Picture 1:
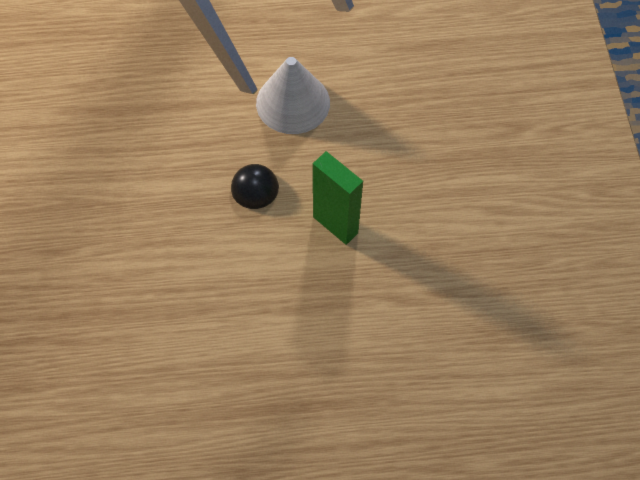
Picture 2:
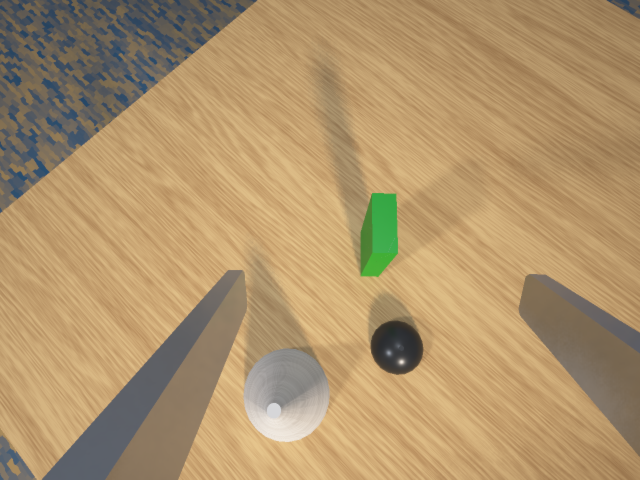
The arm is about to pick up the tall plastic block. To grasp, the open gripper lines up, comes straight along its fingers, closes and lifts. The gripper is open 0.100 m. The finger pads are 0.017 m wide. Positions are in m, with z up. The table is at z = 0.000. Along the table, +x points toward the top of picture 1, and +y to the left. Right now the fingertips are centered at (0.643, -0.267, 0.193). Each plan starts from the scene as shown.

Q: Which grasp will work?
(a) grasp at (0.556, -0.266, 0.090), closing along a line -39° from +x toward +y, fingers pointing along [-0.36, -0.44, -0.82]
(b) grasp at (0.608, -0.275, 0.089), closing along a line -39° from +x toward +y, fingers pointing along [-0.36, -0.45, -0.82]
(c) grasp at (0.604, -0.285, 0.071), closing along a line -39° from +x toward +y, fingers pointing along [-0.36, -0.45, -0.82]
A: (c)

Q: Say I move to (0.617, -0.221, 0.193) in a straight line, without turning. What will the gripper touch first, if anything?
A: Nothing

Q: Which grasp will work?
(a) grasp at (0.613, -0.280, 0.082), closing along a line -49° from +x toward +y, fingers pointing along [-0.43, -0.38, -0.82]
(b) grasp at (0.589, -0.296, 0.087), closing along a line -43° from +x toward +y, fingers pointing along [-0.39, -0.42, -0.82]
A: (b)

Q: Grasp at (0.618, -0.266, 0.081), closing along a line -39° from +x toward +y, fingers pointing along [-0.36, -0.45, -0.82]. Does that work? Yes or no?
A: No

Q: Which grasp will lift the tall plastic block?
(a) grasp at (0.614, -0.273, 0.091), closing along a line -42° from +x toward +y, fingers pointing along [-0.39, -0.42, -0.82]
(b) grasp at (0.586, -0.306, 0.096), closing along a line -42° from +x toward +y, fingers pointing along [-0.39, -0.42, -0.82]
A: (b)
